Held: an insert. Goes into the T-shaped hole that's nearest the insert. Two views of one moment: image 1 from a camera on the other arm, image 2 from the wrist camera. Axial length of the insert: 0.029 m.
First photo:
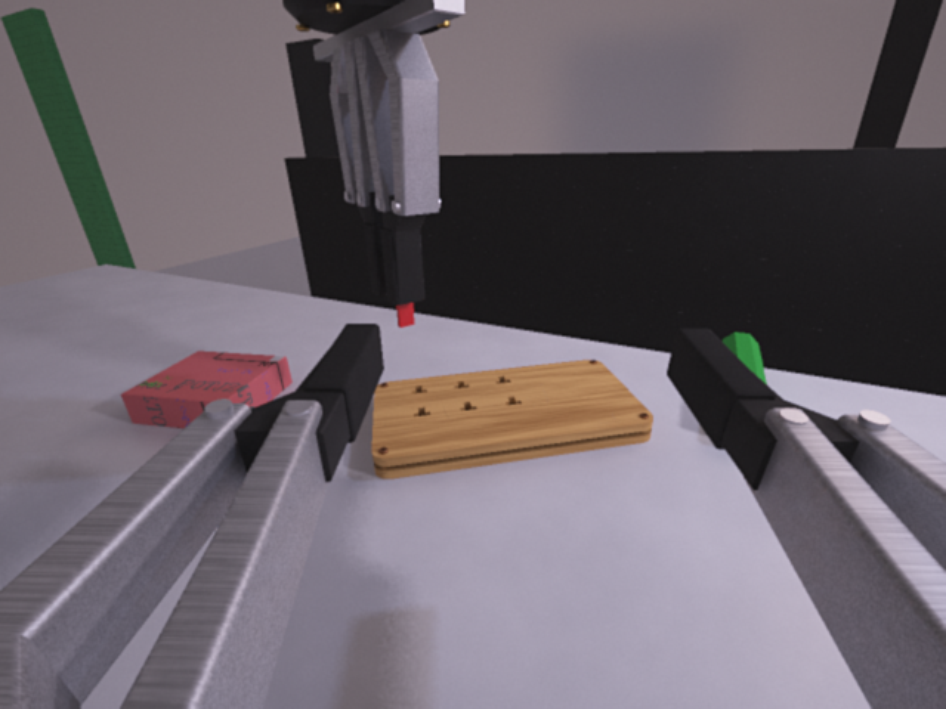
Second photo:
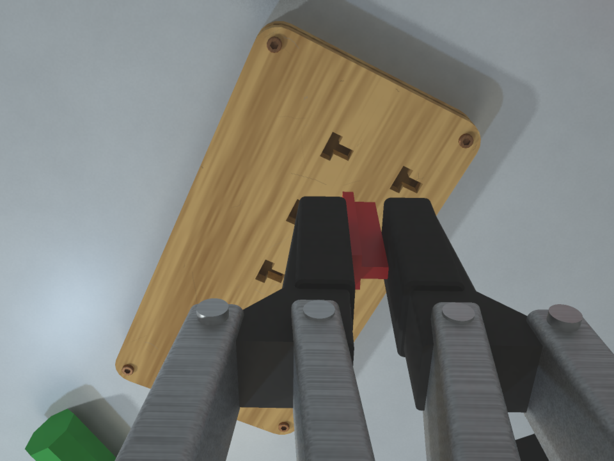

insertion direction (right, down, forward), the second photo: [0.01, -0.46, 0.89]
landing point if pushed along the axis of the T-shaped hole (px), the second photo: (346, 138)
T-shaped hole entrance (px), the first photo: (421, 411)
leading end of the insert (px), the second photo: (358, 206)
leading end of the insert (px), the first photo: (404, 324)
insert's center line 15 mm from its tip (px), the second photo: (362, 237)
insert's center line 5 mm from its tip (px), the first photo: (403, 314)
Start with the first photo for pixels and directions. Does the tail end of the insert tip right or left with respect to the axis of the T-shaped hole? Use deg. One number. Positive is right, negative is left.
0.9
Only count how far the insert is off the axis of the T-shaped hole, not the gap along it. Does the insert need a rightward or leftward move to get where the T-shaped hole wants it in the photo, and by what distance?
Rightward, 4.4 mm
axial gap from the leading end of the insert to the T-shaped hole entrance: 50.6 mm
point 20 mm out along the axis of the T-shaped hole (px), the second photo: (341, 173)
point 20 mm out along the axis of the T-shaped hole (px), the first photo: (418, 378)
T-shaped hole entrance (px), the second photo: (338, 150)
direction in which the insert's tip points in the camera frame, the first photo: [0.01, 0.90, 0.43]
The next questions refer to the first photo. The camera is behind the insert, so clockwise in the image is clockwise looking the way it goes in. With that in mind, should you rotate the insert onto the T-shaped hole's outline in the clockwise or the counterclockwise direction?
Rotate it in the clockwise direction.
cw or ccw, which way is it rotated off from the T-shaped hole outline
ccw
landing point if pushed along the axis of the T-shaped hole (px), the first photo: (413, 412)
